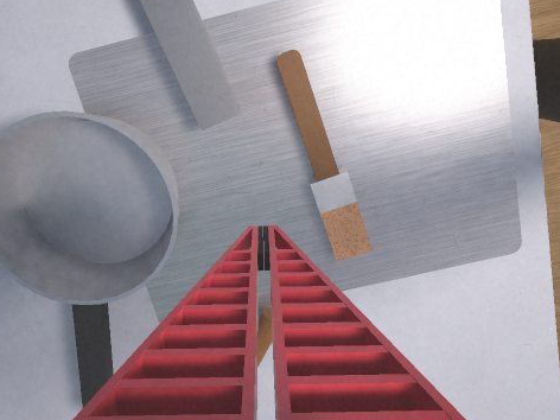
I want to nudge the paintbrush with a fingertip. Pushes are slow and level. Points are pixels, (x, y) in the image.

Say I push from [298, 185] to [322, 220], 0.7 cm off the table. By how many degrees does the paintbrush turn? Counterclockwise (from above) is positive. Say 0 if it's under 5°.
0
